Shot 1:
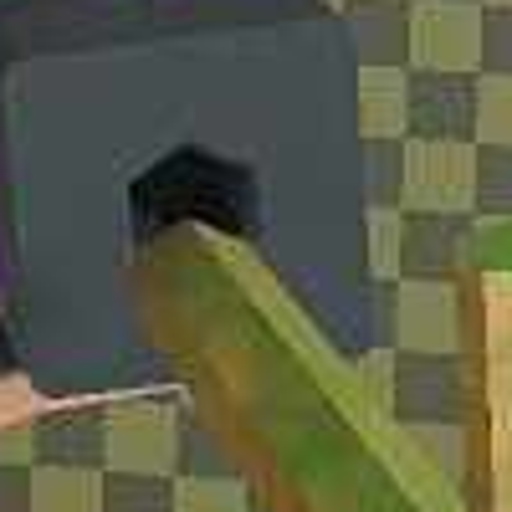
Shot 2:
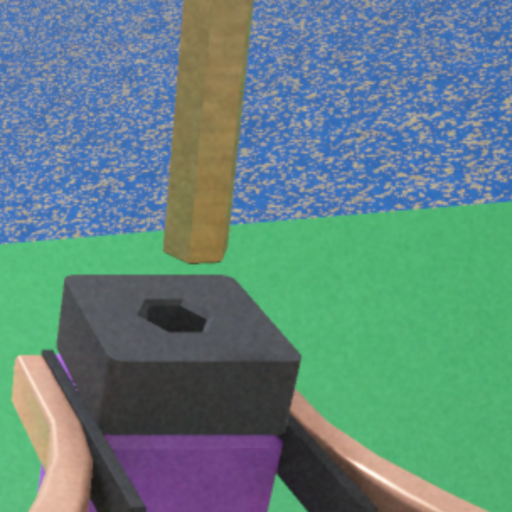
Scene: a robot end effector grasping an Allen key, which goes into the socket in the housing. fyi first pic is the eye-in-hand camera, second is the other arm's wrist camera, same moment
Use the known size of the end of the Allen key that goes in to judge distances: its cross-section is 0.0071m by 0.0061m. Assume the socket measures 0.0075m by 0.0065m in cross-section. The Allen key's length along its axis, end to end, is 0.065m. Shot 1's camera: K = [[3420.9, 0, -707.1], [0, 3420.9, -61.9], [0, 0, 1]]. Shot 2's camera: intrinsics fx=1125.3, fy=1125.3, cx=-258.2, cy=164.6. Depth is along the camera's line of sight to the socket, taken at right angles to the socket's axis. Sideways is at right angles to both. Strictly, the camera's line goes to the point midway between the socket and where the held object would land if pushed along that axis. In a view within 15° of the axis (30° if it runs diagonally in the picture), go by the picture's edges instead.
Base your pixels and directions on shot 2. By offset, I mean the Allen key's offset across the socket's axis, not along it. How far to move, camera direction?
2 mm away from the camera.
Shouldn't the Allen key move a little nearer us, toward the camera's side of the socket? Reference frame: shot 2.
No
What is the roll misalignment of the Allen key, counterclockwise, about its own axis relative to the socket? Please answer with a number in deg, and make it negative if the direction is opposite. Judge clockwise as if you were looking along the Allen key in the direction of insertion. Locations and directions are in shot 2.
-1
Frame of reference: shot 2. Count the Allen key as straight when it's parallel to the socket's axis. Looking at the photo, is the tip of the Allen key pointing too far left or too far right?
It's pointing too far right.
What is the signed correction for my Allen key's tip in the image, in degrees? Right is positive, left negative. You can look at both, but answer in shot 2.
-4°
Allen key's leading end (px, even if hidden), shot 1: [188, 276]
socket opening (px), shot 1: [190, 211]
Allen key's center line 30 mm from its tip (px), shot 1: [343, 481]
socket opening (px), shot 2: [175, 314]
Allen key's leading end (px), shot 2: [194, 252]
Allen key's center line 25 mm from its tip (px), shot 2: [215, 33]
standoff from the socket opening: 9 mm
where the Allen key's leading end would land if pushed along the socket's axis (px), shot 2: [182, 324]
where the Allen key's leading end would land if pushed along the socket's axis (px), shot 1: [151, 216]
